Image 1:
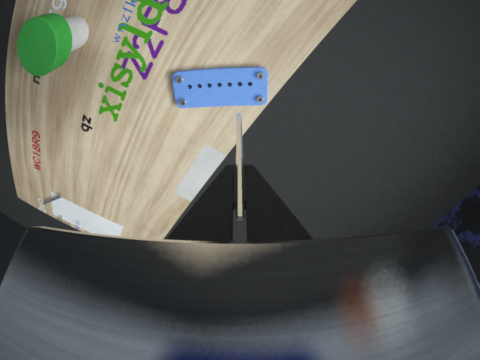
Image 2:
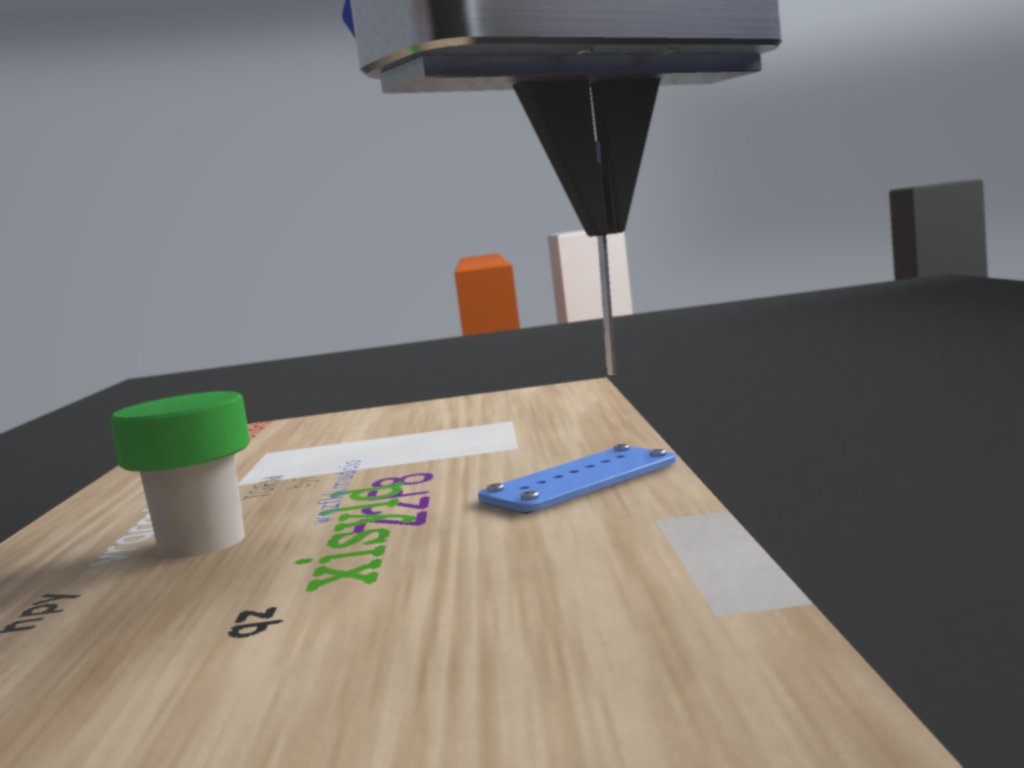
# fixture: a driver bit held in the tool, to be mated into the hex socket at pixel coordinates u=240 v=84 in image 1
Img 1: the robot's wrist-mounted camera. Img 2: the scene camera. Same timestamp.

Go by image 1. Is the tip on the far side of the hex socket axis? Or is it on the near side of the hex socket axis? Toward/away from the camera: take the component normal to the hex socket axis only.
Far side

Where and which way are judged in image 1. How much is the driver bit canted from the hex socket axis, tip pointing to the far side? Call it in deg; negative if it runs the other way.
-3

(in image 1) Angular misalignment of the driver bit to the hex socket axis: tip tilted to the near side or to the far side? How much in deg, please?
Near side, 3°

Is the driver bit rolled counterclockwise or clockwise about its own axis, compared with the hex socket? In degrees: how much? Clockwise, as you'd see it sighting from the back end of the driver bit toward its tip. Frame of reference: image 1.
Can't tell exactly from this view: probably between 16° clockwise and 22° counterclockwise. A closer look or another angle would help.

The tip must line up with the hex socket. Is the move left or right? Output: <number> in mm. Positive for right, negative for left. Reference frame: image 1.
+0.4
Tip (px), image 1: (239, 114)
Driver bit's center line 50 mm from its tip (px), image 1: (239, 173)
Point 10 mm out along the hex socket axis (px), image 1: (240, 89)
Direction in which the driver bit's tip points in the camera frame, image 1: [-0.01, -0.71, 0.71]
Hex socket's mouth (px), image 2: (605, 461)
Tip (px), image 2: (611, 374)
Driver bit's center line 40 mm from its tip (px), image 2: (602, 250)
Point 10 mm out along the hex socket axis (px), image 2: (602, 432)
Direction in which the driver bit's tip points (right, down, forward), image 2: [0.09, 0.98, 0.19]
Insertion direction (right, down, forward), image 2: [0.12, 0.98, 0.16]
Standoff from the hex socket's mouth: 30.3 mm
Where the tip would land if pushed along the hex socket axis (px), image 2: (621, 464)
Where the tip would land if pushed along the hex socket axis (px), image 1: (239, 96)

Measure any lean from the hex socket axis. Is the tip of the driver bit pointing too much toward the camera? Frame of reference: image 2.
No

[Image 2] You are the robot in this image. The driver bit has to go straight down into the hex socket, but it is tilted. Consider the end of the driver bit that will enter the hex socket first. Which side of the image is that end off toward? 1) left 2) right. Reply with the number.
1

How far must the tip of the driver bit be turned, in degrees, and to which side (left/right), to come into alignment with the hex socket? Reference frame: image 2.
2 degrees, right
